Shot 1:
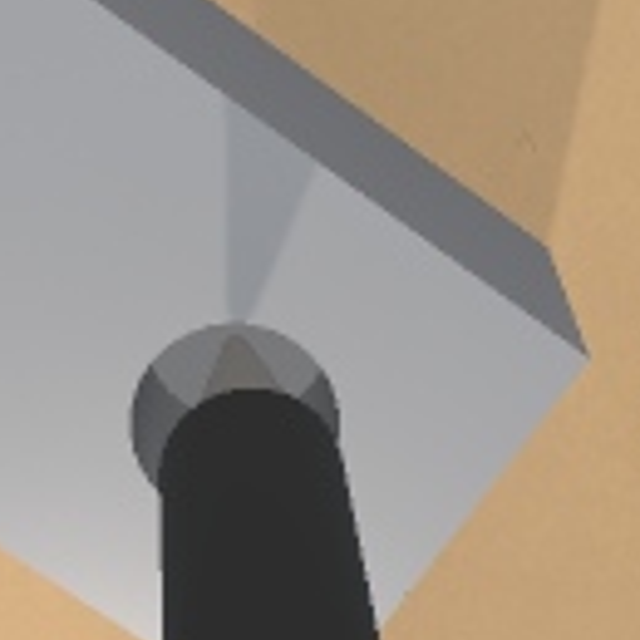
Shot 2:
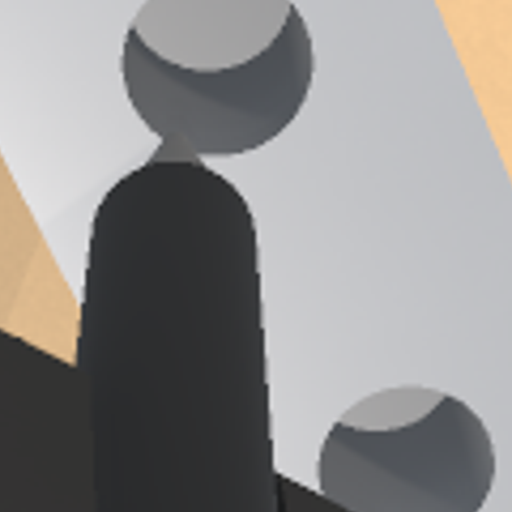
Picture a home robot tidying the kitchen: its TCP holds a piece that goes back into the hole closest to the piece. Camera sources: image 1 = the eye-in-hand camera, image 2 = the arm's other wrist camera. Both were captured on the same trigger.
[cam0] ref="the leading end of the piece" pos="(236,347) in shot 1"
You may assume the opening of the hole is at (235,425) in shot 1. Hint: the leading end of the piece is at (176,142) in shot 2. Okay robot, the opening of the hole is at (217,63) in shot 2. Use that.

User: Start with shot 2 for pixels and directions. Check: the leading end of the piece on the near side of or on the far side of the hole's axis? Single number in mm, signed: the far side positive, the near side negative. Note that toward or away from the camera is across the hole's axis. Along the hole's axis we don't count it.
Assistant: 5
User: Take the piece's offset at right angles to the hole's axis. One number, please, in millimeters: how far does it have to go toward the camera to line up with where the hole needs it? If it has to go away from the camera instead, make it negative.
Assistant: +5 mm
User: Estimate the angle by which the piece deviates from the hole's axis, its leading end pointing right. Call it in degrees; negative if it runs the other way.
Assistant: 1
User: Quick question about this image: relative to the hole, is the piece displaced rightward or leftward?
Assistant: It's displaced leftward.
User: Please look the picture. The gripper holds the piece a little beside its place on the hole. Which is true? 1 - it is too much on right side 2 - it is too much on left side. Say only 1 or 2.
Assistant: 2
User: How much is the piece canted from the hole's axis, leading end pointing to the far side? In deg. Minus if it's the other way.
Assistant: 2
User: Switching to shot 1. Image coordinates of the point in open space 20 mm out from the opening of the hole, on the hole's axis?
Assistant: (233,521)
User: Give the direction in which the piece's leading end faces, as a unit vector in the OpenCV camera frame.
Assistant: [-0.07, -0.46, 0.89]
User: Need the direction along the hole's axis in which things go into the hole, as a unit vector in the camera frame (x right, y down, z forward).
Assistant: [-0.03, -0.44, 0.90]
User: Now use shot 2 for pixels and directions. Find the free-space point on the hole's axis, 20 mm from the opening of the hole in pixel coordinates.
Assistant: (227,139)
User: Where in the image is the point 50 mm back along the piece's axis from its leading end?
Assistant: (170,360)
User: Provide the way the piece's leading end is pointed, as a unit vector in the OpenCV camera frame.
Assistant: [-0.01, -0.41, 0.91]
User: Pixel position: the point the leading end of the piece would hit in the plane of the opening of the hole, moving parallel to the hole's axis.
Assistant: (175,132)
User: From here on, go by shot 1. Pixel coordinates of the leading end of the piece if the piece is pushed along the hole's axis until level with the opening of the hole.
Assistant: (236,337)
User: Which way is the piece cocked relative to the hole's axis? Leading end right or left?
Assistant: left
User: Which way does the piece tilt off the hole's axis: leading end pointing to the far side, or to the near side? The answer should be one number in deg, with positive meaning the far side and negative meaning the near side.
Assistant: -1
